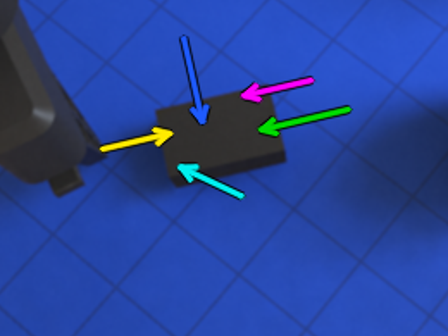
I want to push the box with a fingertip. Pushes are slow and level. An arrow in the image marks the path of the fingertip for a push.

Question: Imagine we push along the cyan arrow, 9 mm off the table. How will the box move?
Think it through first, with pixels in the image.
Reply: The push goes from (241, 196) to (180, 167).
In the image, it goes mostly left.
The center of mass is at (222, 136).
The push's line passes below the center of mass.
Pushing left, below the center of mass, turns it clockwise.
Answer: It slides, and turns clockwise by about 25° (seen from above).
